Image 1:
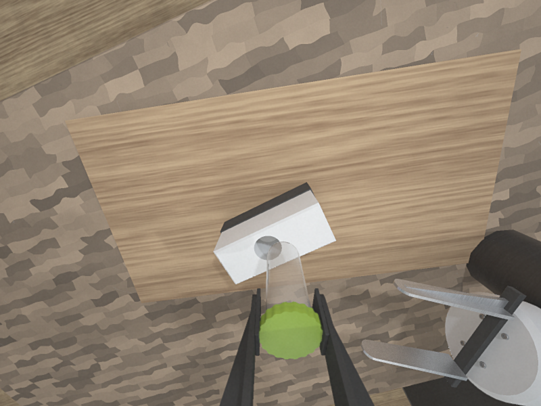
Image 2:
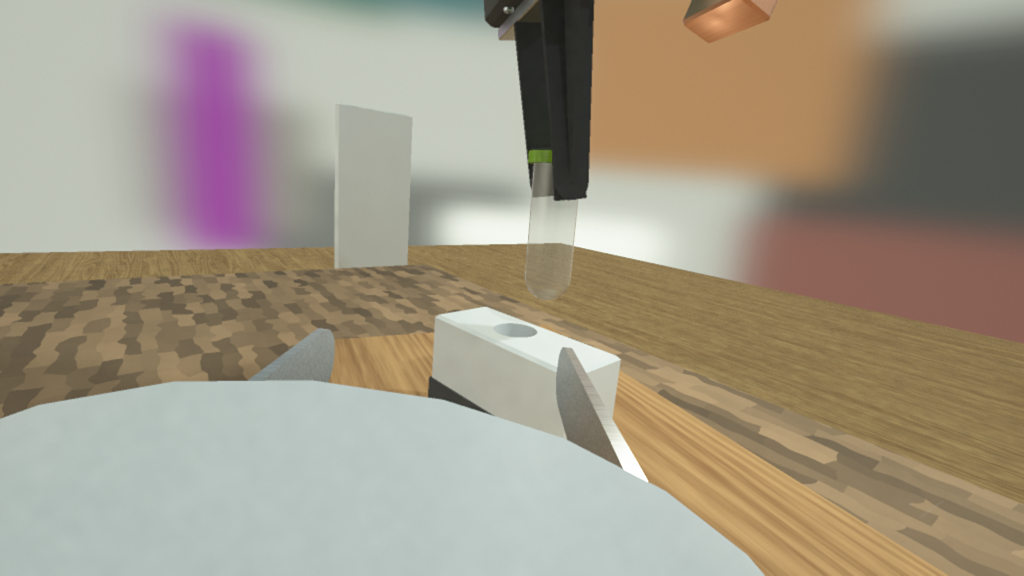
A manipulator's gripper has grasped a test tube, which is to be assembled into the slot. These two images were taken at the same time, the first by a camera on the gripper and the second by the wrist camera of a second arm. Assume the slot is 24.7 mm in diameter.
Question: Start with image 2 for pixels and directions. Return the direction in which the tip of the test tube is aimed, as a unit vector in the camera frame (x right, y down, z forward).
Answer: [-0.07, 0.98, 0.20]
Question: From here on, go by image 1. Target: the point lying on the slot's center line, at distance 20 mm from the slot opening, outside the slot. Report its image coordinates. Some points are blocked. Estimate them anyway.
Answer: (267,261)
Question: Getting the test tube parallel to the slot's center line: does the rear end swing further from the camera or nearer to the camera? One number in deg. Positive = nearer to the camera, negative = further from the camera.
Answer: 0
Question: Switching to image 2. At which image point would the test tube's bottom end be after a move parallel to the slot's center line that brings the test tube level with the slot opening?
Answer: (541,336)
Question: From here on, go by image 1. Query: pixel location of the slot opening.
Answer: (267,248)
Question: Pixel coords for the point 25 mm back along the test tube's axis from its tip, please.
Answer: (284,269)
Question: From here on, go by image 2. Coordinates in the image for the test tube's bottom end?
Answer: (545,299)
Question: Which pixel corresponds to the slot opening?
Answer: (515,330)
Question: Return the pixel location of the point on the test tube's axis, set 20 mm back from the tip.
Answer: (548,261)
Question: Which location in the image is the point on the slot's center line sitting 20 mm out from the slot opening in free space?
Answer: (518,295)
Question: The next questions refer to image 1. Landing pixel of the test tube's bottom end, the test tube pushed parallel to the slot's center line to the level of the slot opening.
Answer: (281,236)
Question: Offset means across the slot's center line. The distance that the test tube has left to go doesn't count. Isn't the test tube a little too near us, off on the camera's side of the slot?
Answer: Yes
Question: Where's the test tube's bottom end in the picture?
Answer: (282,249)
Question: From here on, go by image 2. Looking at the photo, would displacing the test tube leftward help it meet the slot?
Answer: Yes
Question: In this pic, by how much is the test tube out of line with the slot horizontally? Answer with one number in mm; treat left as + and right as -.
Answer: -14.7 mm
